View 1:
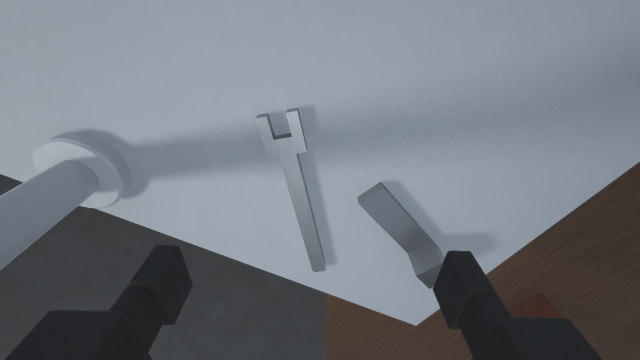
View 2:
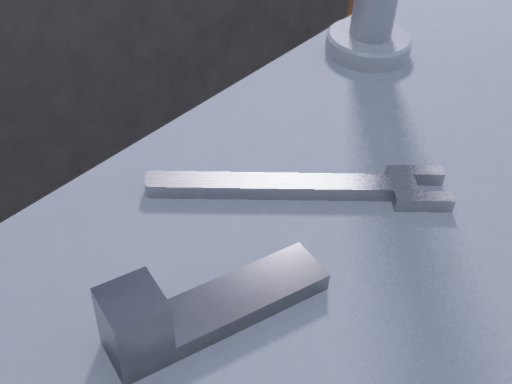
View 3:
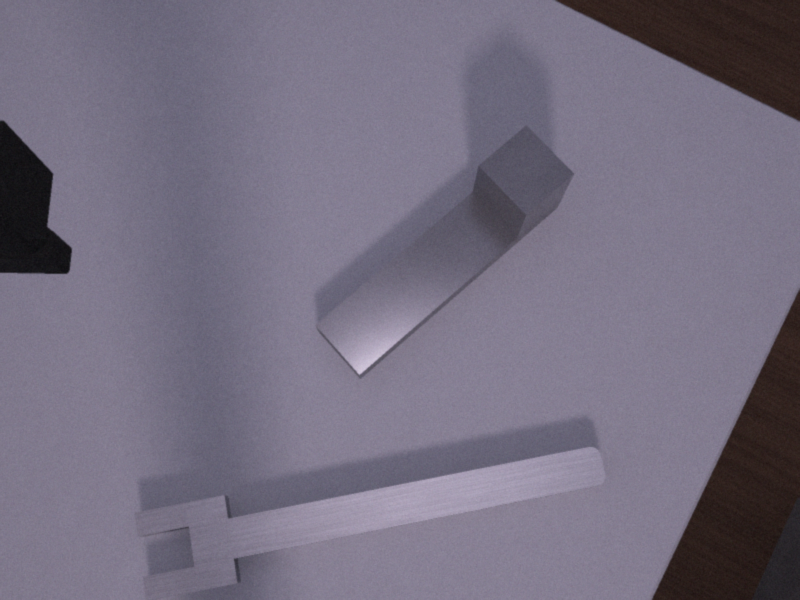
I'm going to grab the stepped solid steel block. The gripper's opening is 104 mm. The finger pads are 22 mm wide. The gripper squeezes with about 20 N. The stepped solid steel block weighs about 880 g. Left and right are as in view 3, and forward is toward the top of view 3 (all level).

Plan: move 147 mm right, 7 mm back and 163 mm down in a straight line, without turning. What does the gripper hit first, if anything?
Nothing
